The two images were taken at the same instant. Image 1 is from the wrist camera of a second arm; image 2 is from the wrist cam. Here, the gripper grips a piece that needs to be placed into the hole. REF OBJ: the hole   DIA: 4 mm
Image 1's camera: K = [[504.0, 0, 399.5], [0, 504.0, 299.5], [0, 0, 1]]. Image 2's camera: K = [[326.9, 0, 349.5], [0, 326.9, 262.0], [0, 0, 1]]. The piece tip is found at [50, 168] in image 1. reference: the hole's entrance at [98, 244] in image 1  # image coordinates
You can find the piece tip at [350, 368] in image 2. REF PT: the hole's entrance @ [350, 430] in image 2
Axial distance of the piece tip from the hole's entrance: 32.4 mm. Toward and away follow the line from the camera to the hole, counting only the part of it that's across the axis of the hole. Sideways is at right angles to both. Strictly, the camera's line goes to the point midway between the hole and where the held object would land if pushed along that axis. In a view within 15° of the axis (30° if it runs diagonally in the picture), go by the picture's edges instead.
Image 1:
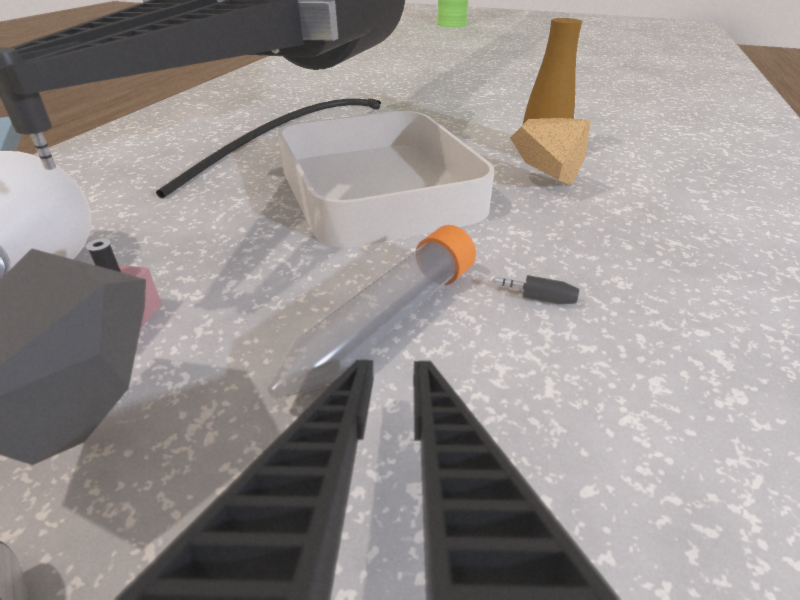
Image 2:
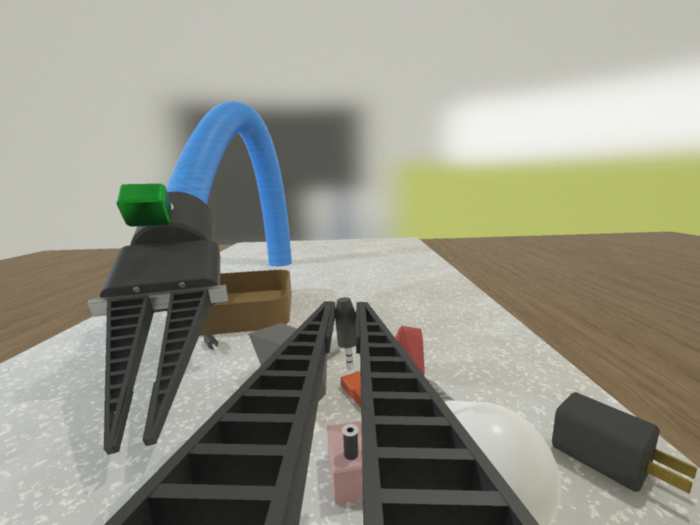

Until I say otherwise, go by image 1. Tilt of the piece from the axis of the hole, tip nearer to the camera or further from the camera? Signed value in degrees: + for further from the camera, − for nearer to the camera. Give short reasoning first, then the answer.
Tip at [50, 168]
30 mm back along its center line: [11, 75]
If it were straight, that would be at [9, 74]
The difference has a component of 1.3 px nearer to the camera
At about 0.77 px/mm, that's 1.3 / 0.77 = 1.7 mm
Its top leans asin(1.7 / 30) = 3° that way, so its tip points further from the camera
So: 3
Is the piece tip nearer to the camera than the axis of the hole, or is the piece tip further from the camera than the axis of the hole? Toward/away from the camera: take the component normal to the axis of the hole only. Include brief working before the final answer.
Image 1: tip at [50, 168], hole at [98, 244]
Image 2: tip at [350, 368], hole at [350, 430]
Let g be the gap along the axis, d the offset away from image 1's camera, and s the offset to the right in image 1
s ≈ -4.3 mm
In image 1 it looks 28.1 mm out along the axis: 0.89 g + 0.45 d = 28.1
In image 2 it looks 1.2 mm across the axis (right is positive): 0.79 d - 0.61 s = 1.2
Solving: g = 32.5 mm, d = -1.8 mm
So: nearer
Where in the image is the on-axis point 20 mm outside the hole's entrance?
[78, 196]
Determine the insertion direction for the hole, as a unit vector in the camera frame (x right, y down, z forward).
[-0.01, 0.79, 0.61]
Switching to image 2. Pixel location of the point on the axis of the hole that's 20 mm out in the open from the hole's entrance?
[349, 396]
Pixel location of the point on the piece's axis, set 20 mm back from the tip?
[346, 332]
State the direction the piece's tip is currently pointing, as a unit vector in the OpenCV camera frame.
[0.09, 0.97, 0.21]
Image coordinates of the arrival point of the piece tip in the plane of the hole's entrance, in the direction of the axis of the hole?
[352, 423]
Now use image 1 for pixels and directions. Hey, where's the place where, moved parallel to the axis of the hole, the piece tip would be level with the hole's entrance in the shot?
[86, 249]
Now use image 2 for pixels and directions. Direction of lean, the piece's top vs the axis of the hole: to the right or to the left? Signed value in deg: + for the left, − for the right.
3
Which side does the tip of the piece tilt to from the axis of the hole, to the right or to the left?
right
